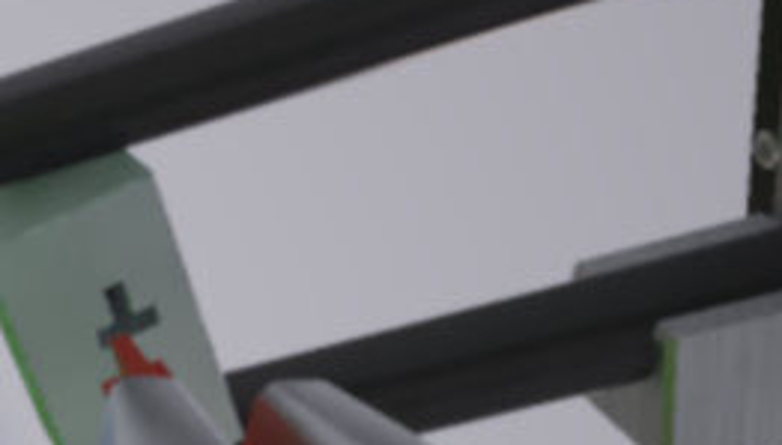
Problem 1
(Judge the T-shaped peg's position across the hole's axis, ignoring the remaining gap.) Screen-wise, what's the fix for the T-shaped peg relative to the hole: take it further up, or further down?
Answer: Take it further up on the screen.
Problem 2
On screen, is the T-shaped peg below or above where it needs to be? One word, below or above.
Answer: below
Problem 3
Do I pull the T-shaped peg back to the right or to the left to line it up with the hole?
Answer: right
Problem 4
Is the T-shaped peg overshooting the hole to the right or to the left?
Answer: left
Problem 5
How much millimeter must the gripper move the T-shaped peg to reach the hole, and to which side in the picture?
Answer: 1.2 mm to the right
